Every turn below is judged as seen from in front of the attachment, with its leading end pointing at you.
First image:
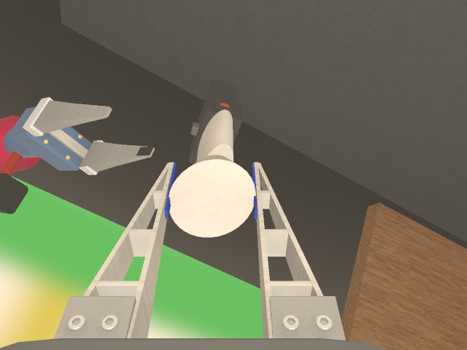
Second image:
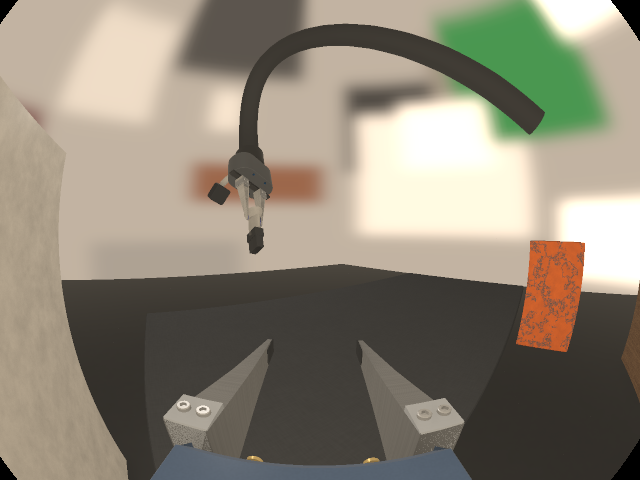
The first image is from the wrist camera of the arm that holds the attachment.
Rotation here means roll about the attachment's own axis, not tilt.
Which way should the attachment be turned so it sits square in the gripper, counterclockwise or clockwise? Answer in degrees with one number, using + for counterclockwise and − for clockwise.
-19

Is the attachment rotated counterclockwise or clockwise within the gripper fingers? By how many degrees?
19° counterclockwise
